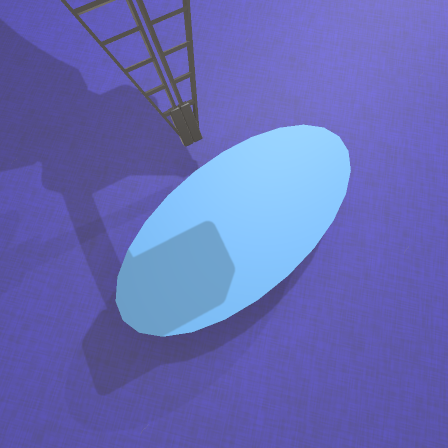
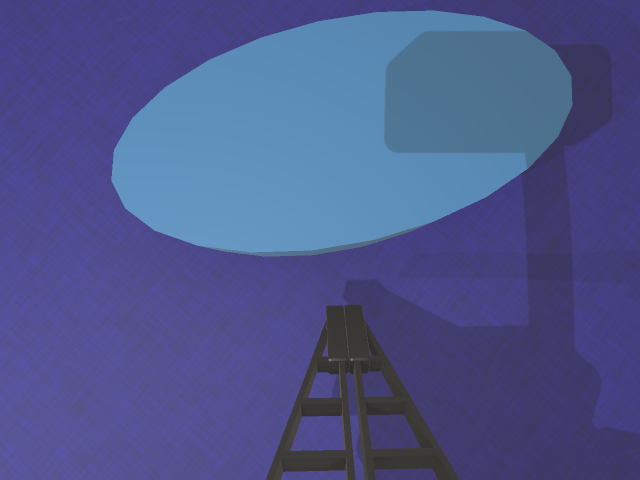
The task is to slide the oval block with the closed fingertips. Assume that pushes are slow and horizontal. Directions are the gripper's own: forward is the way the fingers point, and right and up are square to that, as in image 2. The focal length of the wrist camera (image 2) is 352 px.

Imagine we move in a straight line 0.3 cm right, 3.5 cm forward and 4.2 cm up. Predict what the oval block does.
It slides along with almost no turn.
